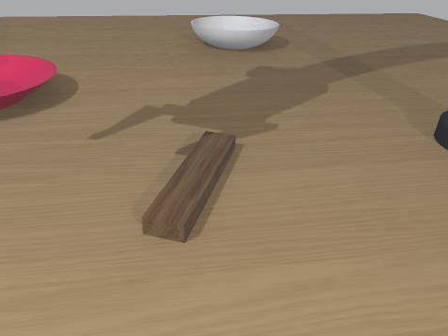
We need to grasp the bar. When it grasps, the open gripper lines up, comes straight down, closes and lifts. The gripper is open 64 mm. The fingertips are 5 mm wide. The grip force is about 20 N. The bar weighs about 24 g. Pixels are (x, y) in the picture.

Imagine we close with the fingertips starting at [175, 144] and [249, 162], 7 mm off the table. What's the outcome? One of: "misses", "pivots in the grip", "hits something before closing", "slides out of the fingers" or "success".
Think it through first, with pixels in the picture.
Way in: clear.
The fingers overlap it by 5 mm from their tips.
Width at the pads: 26 mm
Once gripped, the pads press on it about 10° from head-on.
Weight: about 24 g
Center of mass: [197, 176], 36 mm horizontally from the middle of where it's gripped
The pads can hold that.
Answer: success
